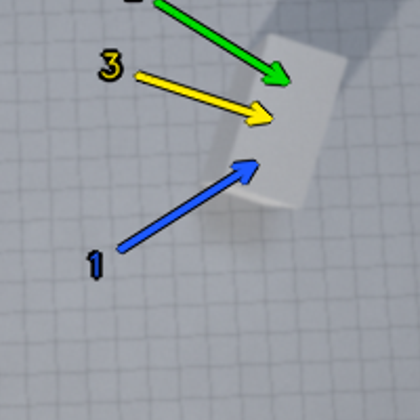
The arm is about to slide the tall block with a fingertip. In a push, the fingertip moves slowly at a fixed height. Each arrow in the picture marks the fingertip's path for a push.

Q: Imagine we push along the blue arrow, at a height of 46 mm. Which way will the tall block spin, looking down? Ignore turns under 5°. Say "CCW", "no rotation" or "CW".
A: CCW
